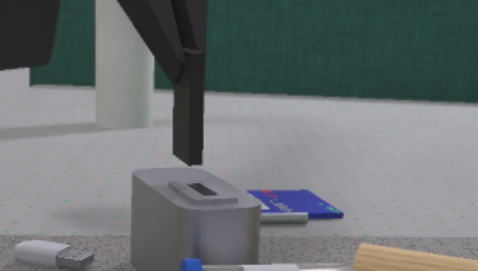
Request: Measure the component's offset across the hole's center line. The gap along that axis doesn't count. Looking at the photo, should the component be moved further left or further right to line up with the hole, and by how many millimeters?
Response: Further right, 6.8 mm
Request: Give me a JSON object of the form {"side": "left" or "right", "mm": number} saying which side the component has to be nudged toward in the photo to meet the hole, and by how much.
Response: {"side": "right", "mm": 6.8}
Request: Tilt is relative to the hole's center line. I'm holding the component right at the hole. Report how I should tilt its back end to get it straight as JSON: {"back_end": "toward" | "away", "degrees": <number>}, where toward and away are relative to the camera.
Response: {"back_end": "away", "degrees": 3}
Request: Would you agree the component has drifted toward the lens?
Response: No
